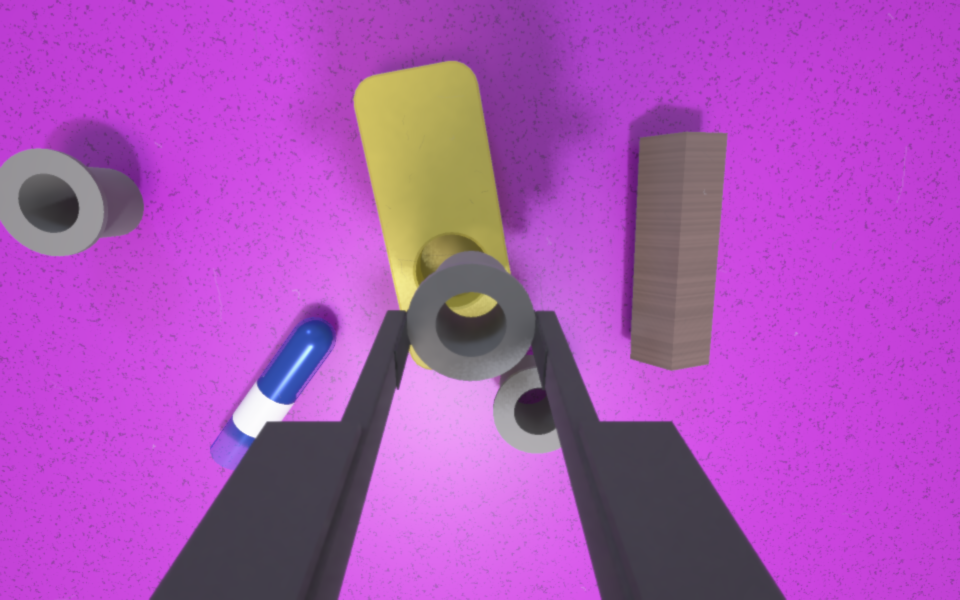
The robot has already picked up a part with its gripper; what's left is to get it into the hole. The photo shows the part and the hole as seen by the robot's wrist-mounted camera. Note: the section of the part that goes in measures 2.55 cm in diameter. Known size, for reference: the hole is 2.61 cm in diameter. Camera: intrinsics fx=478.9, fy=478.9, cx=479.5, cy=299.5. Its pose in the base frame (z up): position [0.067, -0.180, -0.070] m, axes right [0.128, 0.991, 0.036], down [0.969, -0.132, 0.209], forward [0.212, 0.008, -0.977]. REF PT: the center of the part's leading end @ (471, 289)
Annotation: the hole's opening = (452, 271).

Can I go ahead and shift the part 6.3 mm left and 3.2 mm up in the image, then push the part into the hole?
Not yet. Tilt the part's tail end 9.6° up in the image, pivoting on its leading end. Then make that move, and push it straight in.
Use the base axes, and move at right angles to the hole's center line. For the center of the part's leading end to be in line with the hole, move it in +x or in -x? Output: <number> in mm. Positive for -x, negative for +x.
3.9
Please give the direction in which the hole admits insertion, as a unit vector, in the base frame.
[0.00, 0.00, -1.00]
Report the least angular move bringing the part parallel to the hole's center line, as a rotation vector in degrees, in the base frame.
[-2, -9, 0]
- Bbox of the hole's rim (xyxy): [415, 234, 489, 307]
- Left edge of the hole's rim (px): (415, 272)
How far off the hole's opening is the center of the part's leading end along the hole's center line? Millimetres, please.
Can't tell exactly when looking along the axis: about 3 to 21 mm. A side view would settle it.
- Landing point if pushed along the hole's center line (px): (470, 280)
